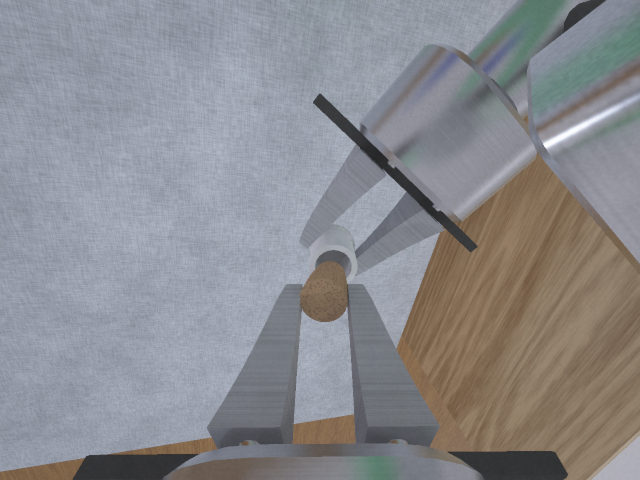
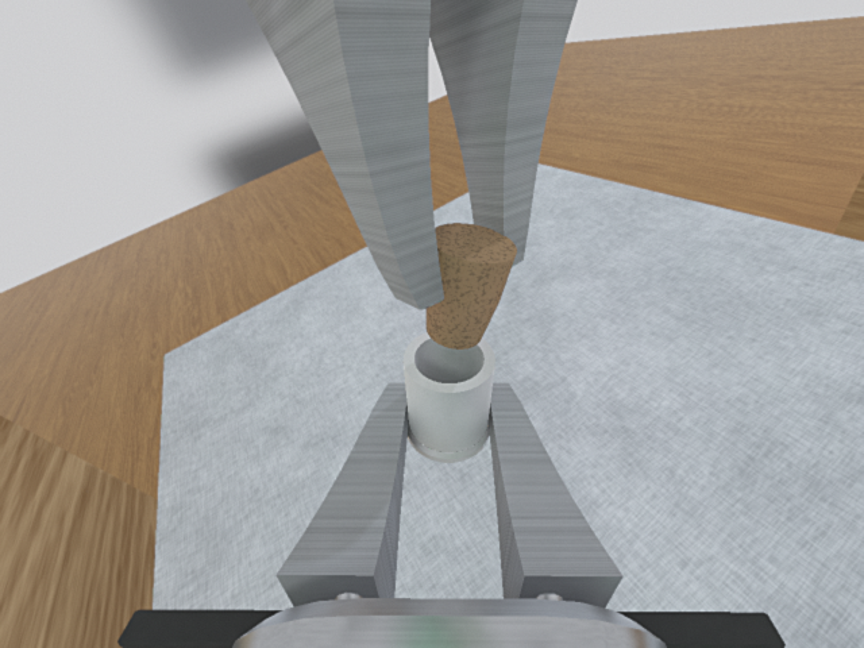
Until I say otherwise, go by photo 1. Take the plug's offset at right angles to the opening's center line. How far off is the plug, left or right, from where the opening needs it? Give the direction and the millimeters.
1.9 mm left
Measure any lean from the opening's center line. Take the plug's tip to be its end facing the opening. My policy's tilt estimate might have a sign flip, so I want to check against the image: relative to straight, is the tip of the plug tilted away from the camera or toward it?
The tip is tilted away from the camera.
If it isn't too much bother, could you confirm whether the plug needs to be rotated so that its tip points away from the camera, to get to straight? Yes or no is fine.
No
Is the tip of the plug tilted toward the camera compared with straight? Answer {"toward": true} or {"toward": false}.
{"toward": false}
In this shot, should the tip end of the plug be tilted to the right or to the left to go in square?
It should be tilted to the left.
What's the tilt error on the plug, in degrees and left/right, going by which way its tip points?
7° right
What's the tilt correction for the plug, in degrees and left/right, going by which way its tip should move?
7° left
